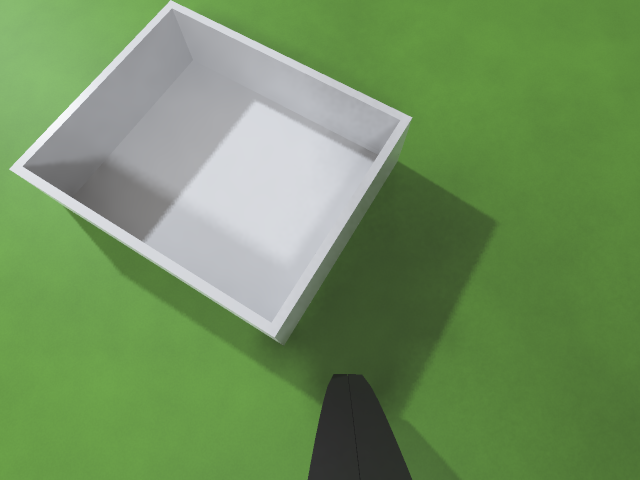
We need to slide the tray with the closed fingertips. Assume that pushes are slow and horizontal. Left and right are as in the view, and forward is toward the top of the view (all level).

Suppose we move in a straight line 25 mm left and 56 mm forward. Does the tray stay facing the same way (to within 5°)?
Yes
